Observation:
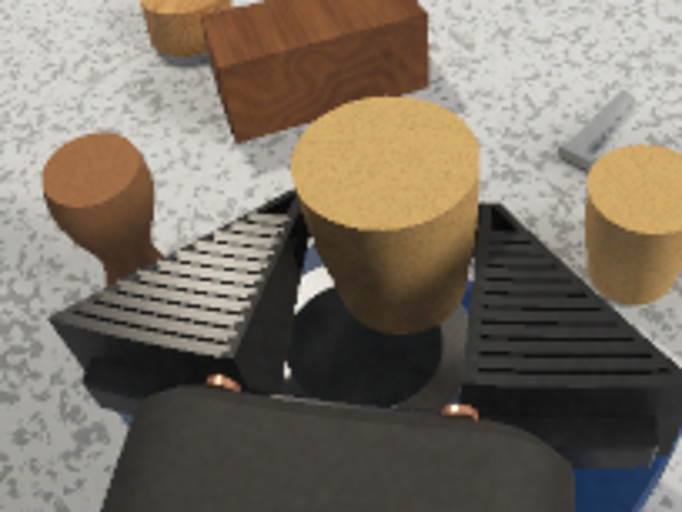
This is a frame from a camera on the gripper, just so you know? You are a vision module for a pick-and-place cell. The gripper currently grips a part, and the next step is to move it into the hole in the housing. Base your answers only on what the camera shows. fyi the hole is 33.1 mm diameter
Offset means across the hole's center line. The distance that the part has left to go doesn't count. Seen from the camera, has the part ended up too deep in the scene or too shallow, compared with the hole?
Too deep

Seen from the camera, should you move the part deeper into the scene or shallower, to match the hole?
Shallower

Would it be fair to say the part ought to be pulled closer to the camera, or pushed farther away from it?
pulled

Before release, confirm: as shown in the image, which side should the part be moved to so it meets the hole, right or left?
Left
